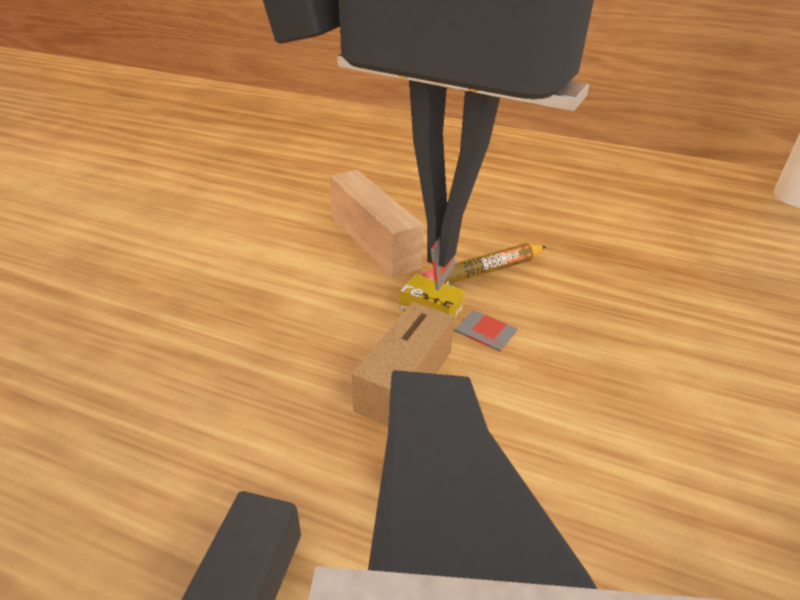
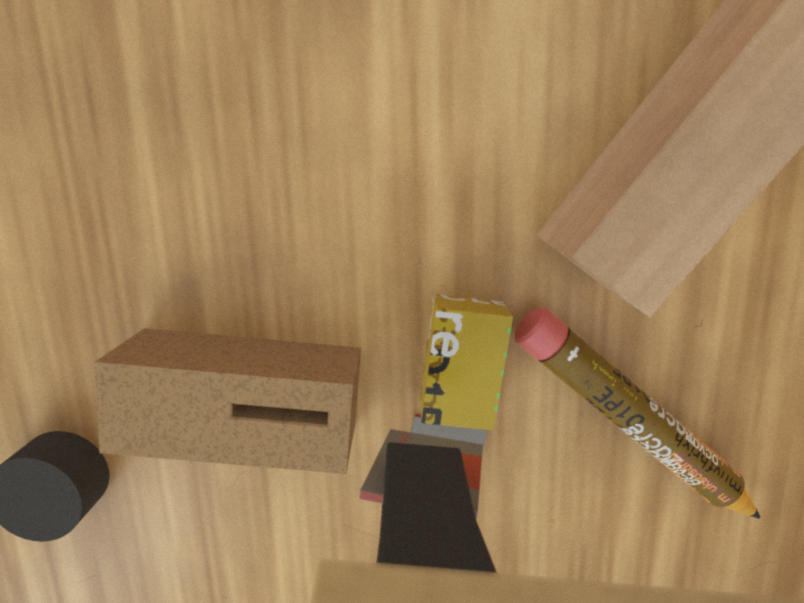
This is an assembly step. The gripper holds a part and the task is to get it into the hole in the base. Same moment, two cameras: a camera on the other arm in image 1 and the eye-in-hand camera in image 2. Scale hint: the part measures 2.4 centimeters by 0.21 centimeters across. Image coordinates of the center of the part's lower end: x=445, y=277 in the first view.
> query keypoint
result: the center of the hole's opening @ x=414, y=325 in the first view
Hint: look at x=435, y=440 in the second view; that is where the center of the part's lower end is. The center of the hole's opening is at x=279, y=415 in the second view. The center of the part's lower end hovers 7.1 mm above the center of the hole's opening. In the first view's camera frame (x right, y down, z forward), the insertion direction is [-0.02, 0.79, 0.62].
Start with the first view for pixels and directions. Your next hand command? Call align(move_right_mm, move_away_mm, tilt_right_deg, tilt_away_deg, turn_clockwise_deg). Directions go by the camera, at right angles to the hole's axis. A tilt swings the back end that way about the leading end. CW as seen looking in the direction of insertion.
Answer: align(-16.0, -38.5, 8, 8, 0)
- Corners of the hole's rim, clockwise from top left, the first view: x=421, y=312, x=427, y=314, x=406, y=340, x=400, y=338
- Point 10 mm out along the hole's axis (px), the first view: x=415, y=311
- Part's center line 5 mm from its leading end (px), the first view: x=444, y=271
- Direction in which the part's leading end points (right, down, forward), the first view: [0.12, 0.70, 0.70]
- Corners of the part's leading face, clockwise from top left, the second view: x=390, y=428, x=483, y=444, x=482, y=451, x=389, y=436
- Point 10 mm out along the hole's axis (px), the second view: x=271, y=433
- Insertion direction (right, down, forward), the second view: [0.01, -0.26, 0.97]
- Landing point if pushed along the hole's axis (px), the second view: x=434, y=426
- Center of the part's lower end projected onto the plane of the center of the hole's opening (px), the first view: x=444, y=286

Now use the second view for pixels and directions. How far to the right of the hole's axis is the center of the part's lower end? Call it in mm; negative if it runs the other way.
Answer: +41

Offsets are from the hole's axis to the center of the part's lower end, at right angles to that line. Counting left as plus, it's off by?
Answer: -41 mm
